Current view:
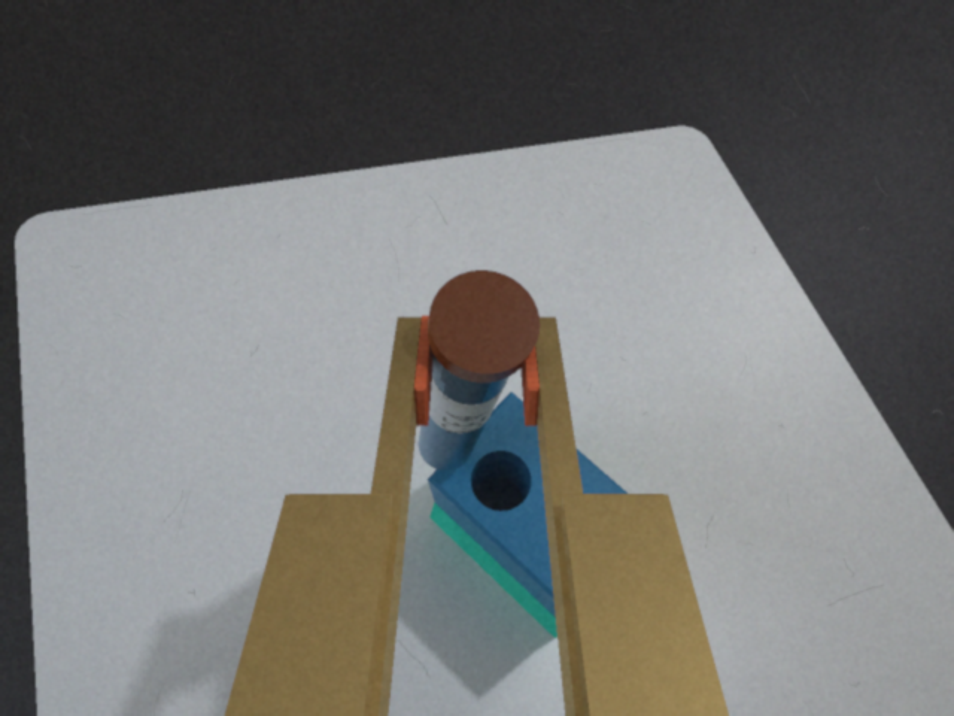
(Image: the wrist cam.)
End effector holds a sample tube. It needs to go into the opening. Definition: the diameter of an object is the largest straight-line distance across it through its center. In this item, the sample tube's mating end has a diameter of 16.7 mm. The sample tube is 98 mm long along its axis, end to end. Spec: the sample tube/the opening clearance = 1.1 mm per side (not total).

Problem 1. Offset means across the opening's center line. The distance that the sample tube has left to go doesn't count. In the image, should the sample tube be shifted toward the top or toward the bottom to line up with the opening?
Toward the bottom
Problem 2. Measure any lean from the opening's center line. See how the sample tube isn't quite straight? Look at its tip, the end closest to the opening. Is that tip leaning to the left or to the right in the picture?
Left
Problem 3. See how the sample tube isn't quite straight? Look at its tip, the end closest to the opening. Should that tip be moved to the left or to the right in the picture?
Right
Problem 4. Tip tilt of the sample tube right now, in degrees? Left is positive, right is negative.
+6°
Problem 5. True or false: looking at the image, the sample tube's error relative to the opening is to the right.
False
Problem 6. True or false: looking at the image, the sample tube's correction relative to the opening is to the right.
True
